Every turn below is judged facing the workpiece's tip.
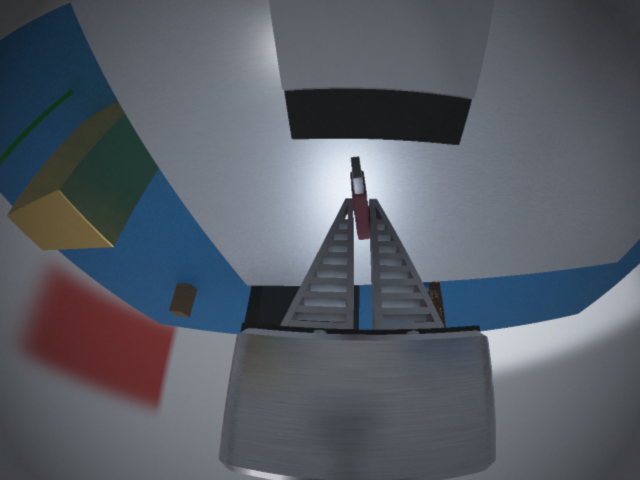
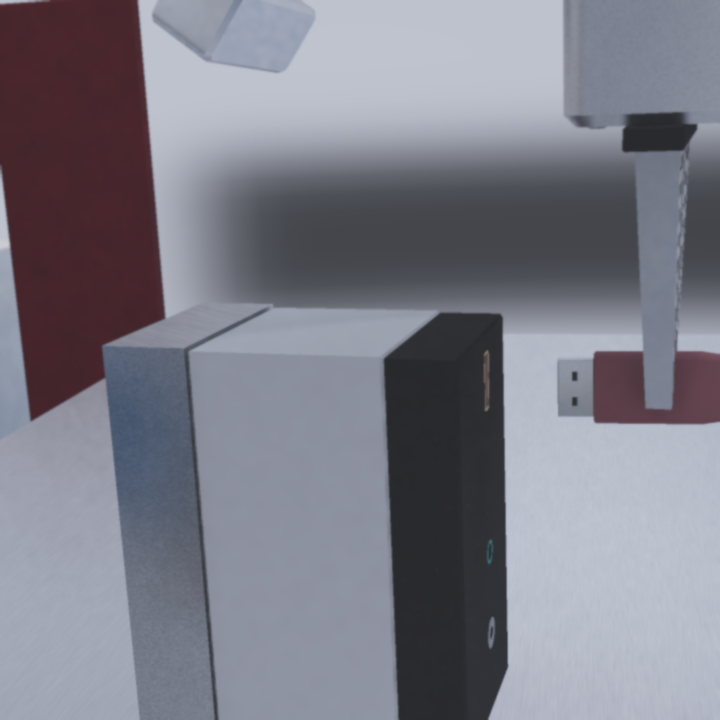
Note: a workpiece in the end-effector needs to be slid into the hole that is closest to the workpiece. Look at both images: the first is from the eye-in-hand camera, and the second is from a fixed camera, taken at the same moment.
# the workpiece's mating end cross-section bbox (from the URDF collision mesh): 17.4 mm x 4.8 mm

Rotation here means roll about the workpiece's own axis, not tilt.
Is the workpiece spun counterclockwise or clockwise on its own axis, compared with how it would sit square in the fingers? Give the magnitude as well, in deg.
Counterclockwise, 3 deg
